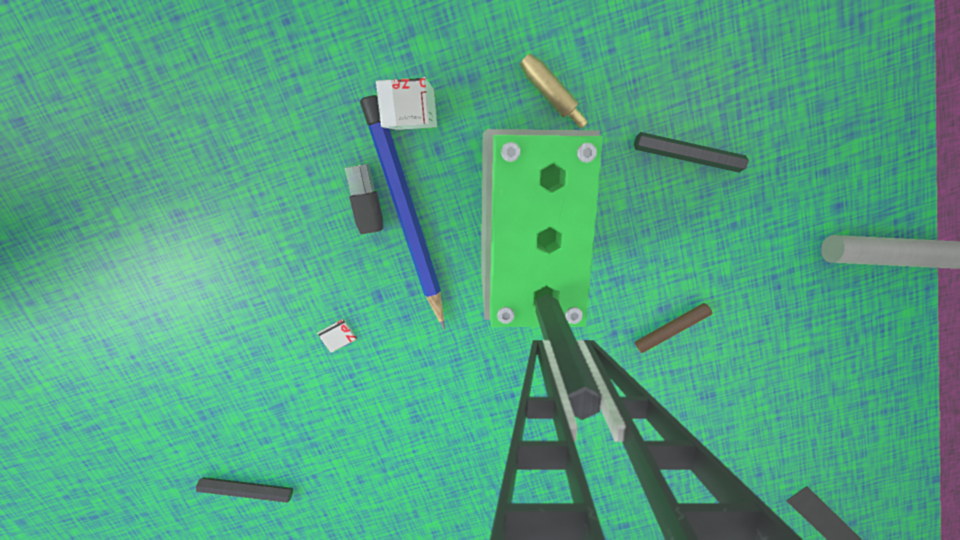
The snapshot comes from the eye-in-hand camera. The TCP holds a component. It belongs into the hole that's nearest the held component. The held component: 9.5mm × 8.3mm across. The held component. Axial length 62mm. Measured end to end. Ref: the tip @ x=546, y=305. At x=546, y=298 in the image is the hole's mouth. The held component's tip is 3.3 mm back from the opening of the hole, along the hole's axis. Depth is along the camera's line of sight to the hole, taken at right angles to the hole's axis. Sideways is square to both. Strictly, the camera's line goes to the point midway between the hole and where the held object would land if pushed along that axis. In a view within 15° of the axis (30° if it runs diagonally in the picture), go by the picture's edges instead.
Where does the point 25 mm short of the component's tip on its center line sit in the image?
x=557, y=335
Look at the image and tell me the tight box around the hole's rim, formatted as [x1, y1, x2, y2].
[534, 286, 558, 310]
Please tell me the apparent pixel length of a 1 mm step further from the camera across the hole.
2.4
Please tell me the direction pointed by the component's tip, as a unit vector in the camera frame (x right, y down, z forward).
[0.00, -0.31, 0.95]
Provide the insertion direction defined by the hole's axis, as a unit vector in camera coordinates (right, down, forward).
[-0.02, -0.29, 0.96]
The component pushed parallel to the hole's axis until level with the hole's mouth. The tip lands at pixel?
x=544, y=301
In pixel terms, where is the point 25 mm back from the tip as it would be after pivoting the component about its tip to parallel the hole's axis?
x=559, y=333
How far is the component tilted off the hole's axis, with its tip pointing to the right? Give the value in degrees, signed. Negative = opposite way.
1
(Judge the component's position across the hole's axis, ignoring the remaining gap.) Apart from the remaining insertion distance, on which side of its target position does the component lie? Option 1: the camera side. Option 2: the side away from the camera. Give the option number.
2
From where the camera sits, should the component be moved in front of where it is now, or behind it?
in front
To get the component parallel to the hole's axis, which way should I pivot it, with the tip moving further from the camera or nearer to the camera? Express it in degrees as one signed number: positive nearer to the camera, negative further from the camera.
-1
